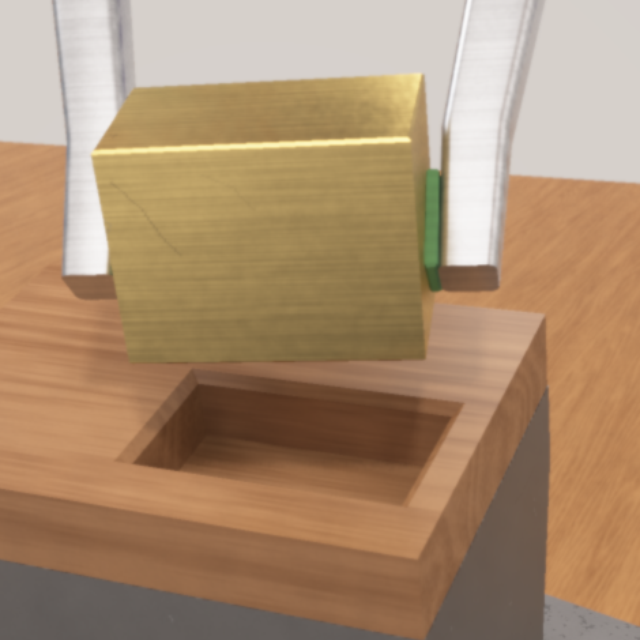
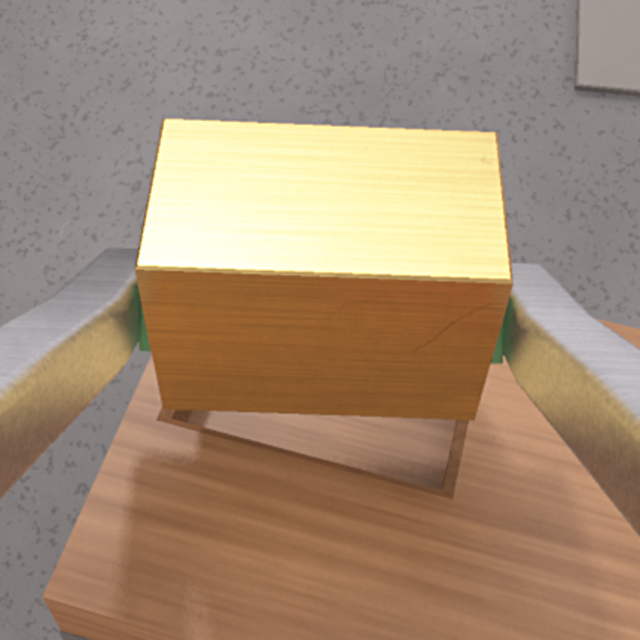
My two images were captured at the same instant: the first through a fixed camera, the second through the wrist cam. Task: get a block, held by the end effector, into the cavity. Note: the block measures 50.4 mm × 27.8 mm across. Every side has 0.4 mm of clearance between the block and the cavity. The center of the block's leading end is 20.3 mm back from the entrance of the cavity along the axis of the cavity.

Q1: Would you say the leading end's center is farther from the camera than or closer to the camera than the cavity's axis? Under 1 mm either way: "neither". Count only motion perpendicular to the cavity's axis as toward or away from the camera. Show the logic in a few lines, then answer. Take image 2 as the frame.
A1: Image 2: leading end at (321, 342), cavity at (325, 381)
Image 1: leading end at (287, 322), cavity at (290, 431)
Let g be the gap along the axis, d the offset away from image 2's camera, and s the offset to the right in image 2
s ≈ -1.0 mm
In image 2 it looks 6.5 mm out along the axis: 0.5 g + 0.87 d = 6.5
In image 1 it looks 19.1 mm out along the axis: 0.84 g - 0.53 d + 0.12 s = 19.1
Solving: g = 20.3 mm, d = -4.2 mm
Answer: Closer

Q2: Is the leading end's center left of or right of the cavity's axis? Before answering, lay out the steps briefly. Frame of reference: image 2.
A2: Leading end at (321, 342), cavity at (325, 381)
Gap along the axis ≈ 20.3 mm
Pushed straight in, it lands at (319, 400)
Its miss has a component of 5.3 px left
Scale that way ≈ 5.34 px/mm
Offset = 5.3 / 5.34 = 1.0 mm
Answer: Left

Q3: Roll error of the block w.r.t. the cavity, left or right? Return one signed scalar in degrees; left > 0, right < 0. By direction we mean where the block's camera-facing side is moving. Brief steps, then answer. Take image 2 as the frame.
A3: Across its leading end, its midline runs from (176, 337) to (466, 348)
Matched to the cavity, that would run from (185, 308) to (464, 378)
So it's rolled about 14° right
Answer: -14
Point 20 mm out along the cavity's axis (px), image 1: (278, 335)
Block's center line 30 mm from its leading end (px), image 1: (268, 164)
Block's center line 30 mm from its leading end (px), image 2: (326, 234)
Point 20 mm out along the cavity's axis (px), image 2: (328, 323)
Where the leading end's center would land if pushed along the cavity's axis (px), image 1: (299, 419)

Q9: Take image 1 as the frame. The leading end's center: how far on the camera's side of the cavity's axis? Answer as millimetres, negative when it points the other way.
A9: -3.8

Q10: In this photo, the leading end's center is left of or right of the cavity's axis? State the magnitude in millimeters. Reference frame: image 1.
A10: Right, 1.9 mm
